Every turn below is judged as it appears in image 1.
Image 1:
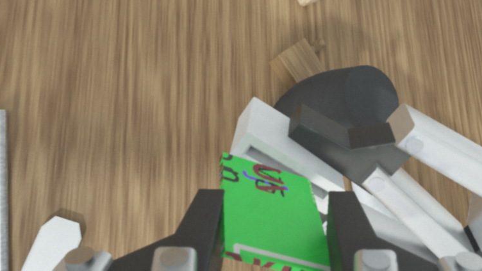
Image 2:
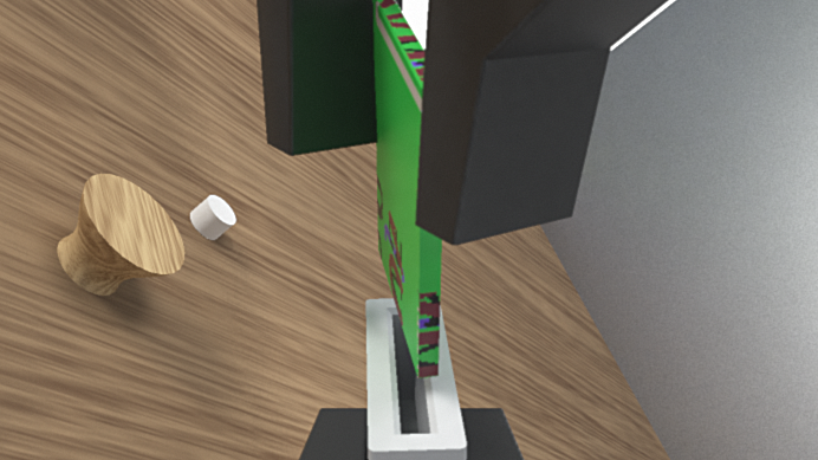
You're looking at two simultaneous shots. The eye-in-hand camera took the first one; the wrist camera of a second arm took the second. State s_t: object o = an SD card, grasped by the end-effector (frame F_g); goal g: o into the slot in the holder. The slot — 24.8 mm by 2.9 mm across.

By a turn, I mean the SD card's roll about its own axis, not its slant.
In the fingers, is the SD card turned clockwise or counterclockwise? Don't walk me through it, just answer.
Clockwise

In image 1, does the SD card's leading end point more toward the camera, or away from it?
Away
